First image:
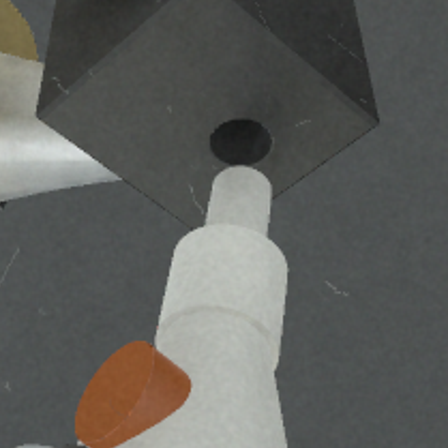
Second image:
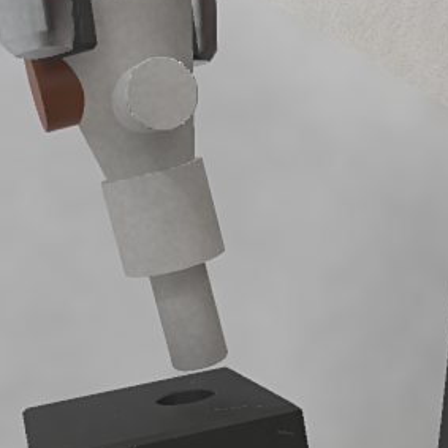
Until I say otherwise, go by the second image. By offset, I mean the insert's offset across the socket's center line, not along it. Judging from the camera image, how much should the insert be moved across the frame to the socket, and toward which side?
2.5 mm toward the left

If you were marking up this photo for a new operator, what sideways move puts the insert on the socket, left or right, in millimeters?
Left, 2.5 mm

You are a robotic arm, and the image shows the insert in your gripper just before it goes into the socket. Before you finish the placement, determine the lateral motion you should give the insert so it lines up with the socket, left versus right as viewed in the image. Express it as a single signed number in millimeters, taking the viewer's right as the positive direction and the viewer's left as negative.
-2.5 mm

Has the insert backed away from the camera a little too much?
No

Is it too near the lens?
Yes

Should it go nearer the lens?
No

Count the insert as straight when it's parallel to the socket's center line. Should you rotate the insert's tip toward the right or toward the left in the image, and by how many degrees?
Toward the left, 4.9°

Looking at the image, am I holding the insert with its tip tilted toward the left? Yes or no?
No

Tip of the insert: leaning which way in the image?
Right

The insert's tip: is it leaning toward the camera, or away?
away
